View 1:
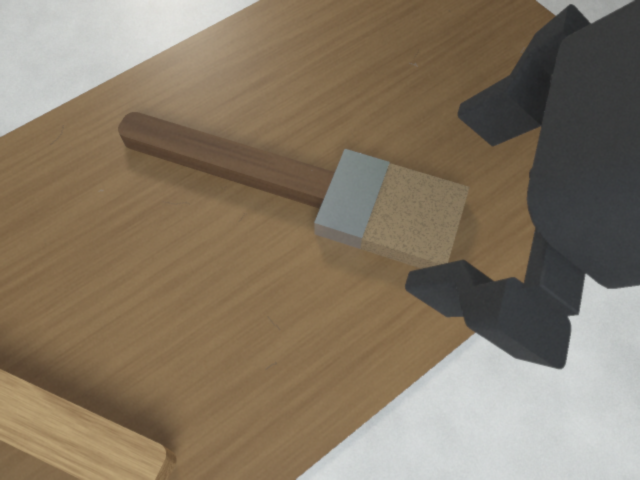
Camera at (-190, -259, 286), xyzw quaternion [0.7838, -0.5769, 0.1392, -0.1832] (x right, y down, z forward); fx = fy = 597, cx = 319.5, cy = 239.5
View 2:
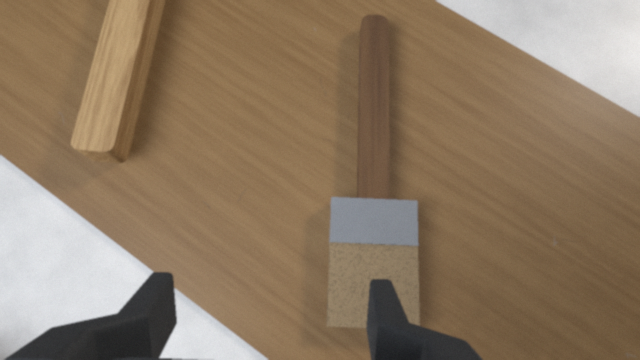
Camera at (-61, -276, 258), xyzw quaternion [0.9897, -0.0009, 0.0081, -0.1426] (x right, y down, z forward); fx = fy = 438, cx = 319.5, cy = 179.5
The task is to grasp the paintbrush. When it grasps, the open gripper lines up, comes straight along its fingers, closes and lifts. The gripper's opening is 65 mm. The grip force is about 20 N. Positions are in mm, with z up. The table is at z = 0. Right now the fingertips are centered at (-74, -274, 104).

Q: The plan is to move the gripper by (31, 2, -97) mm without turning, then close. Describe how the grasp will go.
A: A finger hits the paintbrush on the way in.

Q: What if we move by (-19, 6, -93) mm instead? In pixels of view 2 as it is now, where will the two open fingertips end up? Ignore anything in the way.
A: (191, 292) and (311, 296)
